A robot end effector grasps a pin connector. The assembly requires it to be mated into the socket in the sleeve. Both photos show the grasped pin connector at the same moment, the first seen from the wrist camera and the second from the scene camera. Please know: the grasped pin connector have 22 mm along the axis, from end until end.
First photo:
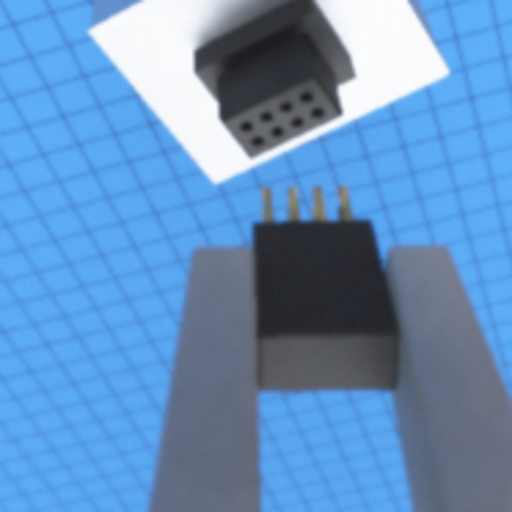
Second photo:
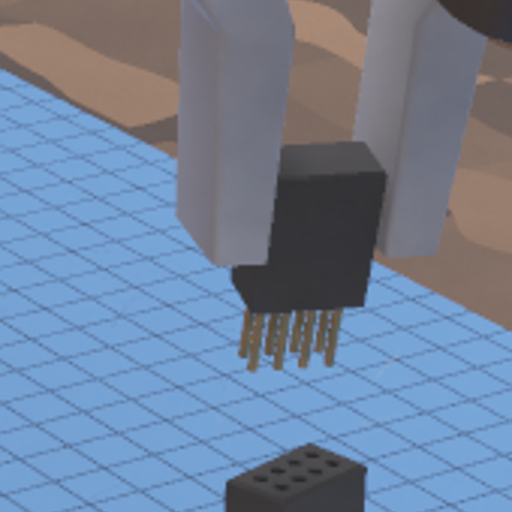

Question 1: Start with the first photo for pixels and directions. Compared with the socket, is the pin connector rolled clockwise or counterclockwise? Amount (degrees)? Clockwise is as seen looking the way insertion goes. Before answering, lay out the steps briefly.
Across its tip, its midline runs from (262, 201) to (345, 199)
Matched to the socket, that would run from (268, 218) to (340, 182)
So it's rolled about 30° clockwise
=> clockwise, 30°

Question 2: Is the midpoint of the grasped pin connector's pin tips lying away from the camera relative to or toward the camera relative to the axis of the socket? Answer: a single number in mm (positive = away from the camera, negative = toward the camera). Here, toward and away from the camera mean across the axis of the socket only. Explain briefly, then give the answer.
The first photo: tip at (304, 200), socket at (282, 120)
The second photo: tip at (285, 359), socket at (296, 470)
Let g be the gap along the axis, d the offset away from the first photo's camera, and s the offset to the right in the first photo
s ≈ 1.1 mm
In the first photo it looks 8.3 mm out along the axis: 0.65 g + 0.76 d - 0.01 s = 8.3
In the second photo it looks 10.3 mm out along the axis: 0.91 g + 0.37 d - 0.21 s = 10.3
Solving: g = 10.9 mm, d = 1.6 mm
=> 1.6

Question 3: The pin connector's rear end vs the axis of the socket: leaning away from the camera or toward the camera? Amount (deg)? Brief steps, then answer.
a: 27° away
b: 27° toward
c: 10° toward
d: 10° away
If it were straight, the pin connector would be seen about 45° from end-on
It's seen about 35° from end-on
Its rear end leans 45 - 35 = 10° toward the camera, so its tip points away from the camera
=> c
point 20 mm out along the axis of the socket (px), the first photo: (301, 261)
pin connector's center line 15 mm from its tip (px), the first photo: (319, 304)
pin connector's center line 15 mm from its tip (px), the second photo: (308, 222)
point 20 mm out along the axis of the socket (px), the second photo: (309, 274)
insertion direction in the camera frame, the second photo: [-0.02, 0.92, 0.40]
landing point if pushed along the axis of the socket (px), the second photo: (279, 465)
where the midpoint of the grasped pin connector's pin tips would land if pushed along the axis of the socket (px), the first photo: (293, 129)

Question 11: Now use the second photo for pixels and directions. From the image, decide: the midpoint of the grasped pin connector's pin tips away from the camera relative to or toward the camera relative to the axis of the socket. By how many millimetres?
away, 0.8 mm

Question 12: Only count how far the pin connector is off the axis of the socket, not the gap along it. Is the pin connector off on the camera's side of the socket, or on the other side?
the other side

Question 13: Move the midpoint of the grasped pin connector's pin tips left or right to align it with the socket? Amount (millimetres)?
right, 1.7 mm
